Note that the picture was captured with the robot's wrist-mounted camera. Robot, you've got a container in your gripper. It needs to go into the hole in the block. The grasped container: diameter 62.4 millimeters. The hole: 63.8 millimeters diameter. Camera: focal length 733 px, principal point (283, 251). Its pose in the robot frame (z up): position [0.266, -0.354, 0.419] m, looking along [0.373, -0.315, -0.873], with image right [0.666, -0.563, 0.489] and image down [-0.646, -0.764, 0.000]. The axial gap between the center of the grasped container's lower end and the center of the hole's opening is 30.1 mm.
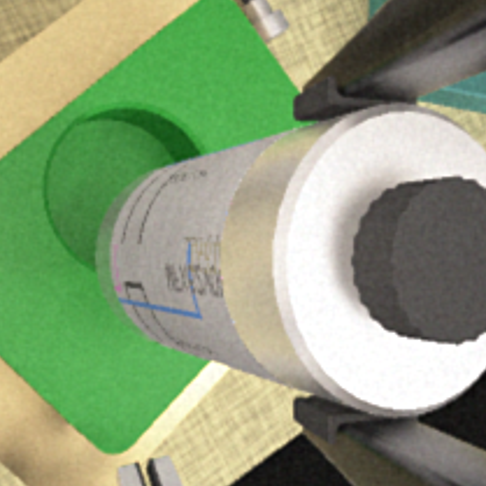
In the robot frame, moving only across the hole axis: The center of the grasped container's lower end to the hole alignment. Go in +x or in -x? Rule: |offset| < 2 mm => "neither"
+x

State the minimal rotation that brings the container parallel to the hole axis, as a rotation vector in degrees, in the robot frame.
[0, 0, 0]

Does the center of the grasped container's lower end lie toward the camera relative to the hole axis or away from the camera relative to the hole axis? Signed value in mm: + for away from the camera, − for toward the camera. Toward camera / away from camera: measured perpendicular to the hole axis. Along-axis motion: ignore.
4.8

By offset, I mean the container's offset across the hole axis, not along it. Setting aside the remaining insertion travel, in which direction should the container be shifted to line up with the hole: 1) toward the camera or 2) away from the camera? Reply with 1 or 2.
1

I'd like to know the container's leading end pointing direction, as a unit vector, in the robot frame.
[0.00, 0.00, -1.00]

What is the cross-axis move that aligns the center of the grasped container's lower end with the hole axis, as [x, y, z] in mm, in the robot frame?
[9.8, 23.3, 0.0]
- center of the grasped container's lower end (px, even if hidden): (184, 256)
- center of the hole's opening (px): (135, 191)
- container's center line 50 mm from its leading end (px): (248, 257)
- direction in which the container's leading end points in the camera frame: [-0.49, 0.00, 0.87]
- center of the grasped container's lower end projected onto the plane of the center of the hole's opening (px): (154, 255)
